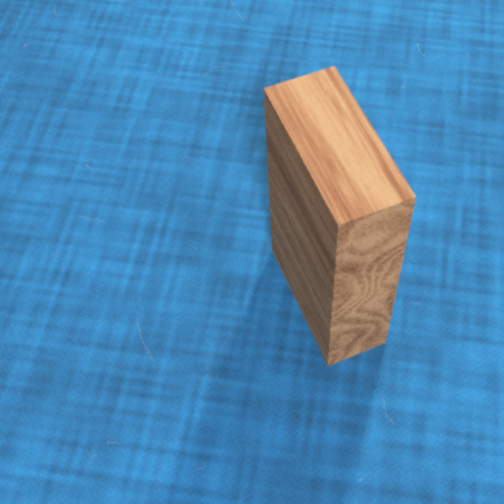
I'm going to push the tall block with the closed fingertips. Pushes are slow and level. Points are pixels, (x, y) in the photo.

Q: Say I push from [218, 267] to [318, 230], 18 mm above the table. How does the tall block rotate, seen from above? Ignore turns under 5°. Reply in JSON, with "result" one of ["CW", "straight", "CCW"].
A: {"result": "CW"}
